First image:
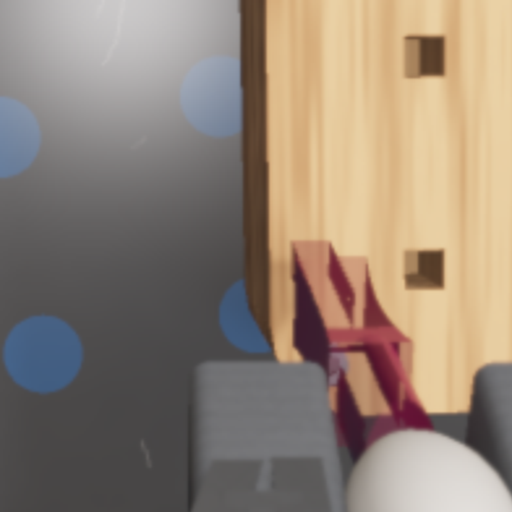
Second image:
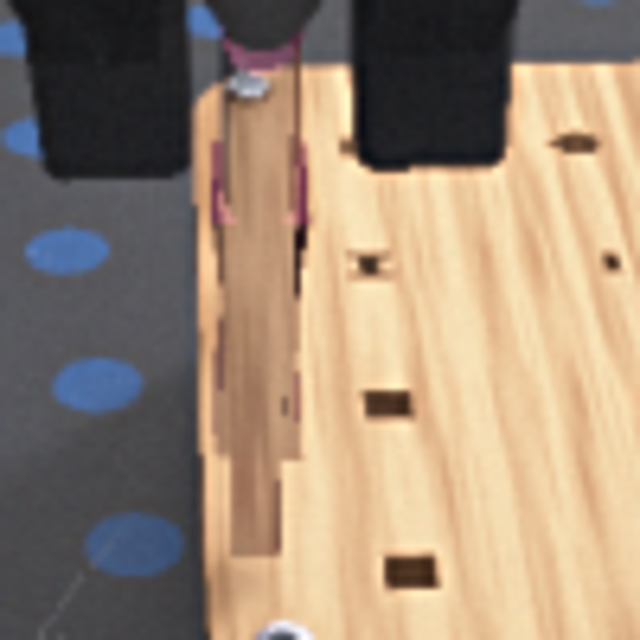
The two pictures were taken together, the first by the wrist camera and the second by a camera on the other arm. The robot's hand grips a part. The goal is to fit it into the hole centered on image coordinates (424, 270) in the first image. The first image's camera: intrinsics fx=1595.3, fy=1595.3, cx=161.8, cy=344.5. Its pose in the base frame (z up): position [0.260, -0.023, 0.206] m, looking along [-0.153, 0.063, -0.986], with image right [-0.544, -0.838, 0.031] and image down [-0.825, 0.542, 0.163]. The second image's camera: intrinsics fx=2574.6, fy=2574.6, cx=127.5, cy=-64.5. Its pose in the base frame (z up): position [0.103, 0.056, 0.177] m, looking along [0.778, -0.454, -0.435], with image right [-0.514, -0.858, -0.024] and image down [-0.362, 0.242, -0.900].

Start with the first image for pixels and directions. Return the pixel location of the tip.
[309, 257]

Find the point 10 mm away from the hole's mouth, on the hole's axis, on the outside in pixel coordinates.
[444, 282]

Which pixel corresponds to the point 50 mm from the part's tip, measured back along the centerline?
[400, 466]

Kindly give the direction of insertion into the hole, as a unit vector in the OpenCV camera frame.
[-0.03, -0.16, 0.99]

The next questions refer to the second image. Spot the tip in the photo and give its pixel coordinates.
[255, 539]

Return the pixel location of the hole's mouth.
[410, 571]

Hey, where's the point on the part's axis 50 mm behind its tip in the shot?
[261, 28]

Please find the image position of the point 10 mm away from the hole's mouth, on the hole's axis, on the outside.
[414, 465]

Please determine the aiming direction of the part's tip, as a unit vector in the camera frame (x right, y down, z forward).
[0.02, 0.80, 0.59]

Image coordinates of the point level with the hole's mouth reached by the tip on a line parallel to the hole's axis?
[255, 557]

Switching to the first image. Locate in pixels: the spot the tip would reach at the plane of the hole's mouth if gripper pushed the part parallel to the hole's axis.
[307, 255]

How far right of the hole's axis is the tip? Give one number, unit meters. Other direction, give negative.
-0.0118

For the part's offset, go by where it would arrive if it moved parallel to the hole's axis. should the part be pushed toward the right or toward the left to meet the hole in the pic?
toward the right

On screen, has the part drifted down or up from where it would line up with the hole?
Up

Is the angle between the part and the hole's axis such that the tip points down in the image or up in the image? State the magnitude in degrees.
Up, 11 deg

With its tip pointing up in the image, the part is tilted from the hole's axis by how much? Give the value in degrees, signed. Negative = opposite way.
11

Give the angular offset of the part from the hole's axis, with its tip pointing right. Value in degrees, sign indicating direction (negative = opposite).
-1

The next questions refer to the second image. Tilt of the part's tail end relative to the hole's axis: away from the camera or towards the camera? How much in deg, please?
Towards, 11 deg

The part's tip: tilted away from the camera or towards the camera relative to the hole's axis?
Away

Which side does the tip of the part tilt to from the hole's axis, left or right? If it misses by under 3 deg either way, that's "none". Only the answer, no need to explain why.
none

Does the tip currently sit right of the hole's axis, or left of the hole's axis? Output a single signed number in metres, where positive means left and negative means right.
0.0119

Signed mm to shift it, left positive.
-11.9 mm
